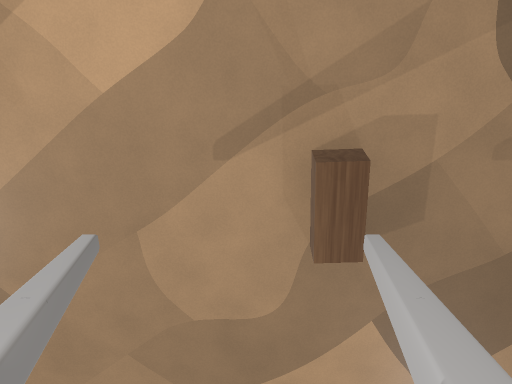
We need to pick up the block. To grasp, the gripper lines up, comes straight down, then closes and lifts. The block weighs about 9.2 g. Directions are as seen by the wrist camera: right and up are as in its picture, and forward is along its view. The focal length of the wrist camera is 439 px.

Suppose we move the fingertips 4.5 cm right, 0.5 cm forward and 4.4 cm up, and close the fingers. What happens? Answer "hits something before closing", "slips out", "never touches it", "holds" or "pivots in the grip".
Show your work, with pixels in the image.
Open fingertips: (214, 130) and (472, 130)
Their height above the table: 0.5 cm
Way in: clear.
Between the pads: nothing. They close 0.6 cm to the side of it.
Answer: never touches it
